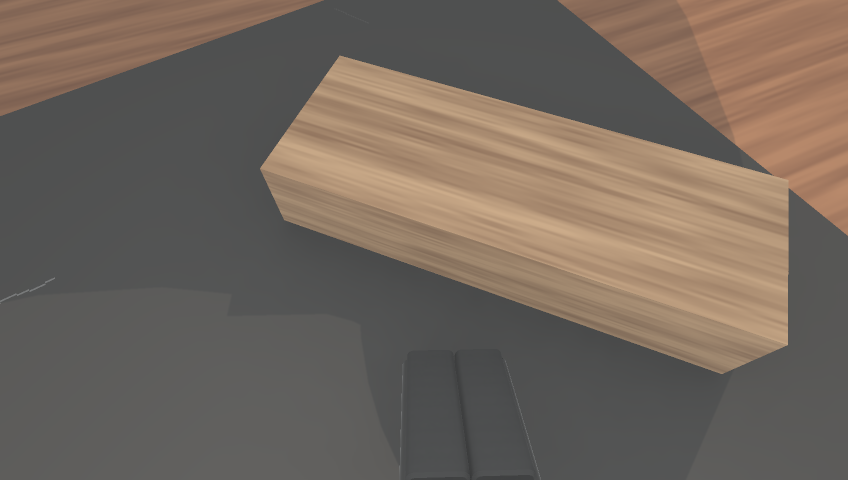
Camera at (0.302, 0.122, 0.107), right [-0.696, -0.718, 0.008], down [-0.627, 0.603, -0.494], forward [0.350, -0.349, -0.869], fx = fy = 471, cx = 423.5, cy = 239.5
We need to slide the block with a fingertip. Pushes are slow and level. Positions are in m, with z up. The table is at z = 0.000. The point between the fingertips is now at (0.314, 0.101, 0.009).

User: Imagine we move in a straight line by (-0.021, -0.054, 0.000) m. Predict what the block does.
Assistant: It slides, and turns counterclockwise by about 15° (seen from above).
